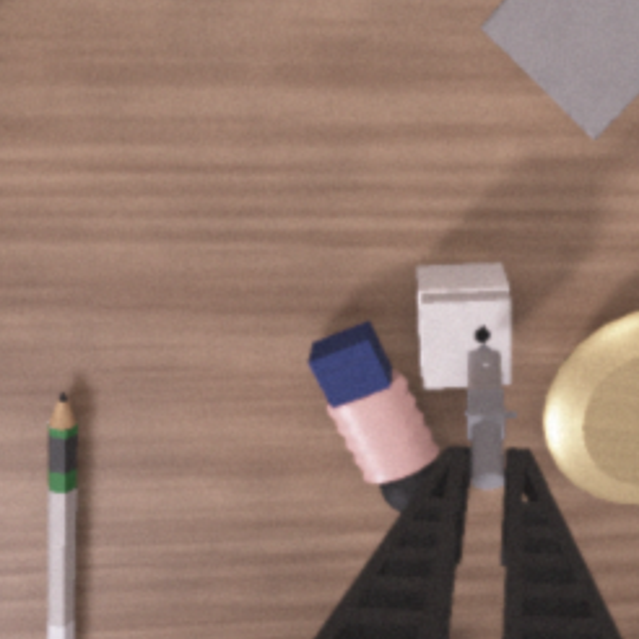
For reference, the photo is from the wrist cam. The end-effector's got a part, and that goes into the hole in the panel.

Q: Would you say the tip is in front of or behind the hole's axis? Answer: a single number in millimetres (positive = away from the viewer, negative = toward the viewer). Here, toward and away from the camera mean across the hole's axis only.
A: 2.1
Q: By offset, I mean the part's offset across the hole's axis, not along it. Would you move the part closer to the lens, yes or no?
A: Yes
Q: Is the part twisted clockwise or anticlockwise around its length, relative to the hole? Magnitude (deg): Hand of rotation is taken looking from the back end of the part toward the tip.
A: Unclear from this view: probably between 33 degrees clockwise and 6 degrees anticlockwise. A closer look or another angle would help.
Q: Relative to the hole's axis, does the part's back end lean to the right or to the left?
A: left
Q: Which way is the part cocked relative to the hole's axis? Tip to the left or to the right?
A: right
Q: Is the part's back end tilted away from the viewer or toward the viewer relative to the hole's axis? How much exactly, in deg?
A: 3 degrees away
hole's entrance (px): (482, 335)
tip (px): (483, 351)
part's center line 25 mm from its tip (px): (485, 407)
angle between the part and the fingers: 5 degrees
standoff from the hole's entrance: 4.5 mm
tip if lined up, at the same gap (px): (483, 343)
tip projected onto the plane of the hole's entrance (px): (482, 343)
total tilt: 6 degrees
